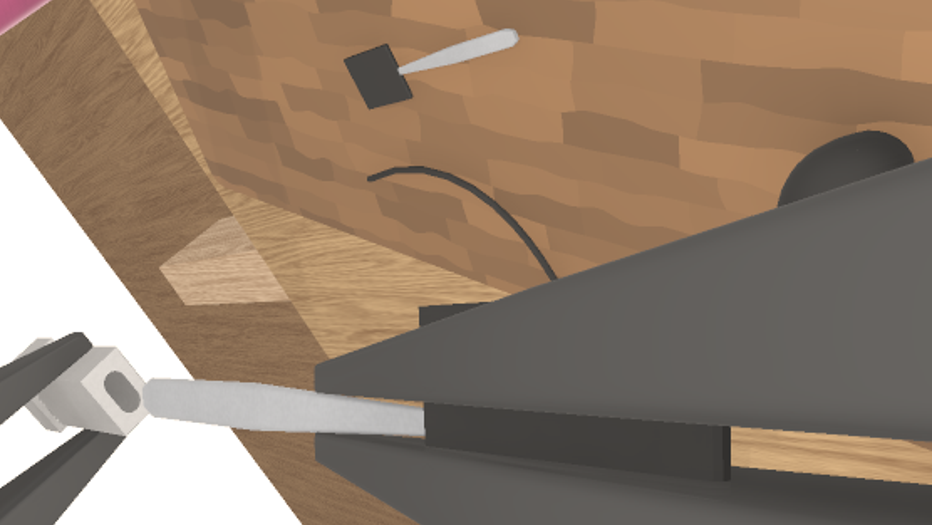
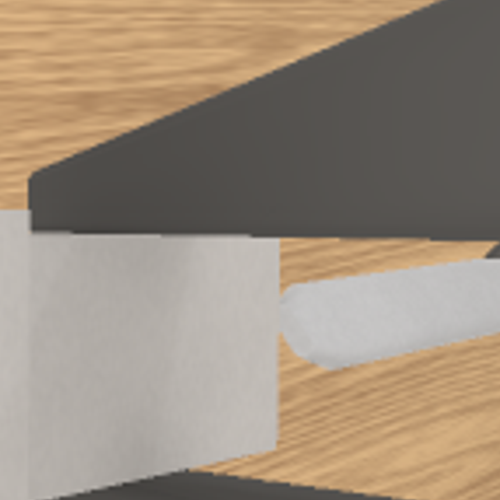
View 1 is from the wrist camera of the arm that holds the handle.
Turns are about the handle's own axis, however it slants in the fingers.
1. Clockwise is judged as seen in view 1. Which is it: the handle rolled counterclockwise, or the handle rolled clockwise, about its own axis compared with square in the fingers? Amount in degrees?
4° counterclockwise

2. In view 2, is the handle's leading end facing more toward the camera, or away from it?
toward

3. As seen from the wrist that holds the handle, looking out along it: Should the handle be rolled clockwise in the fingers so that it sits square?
yes
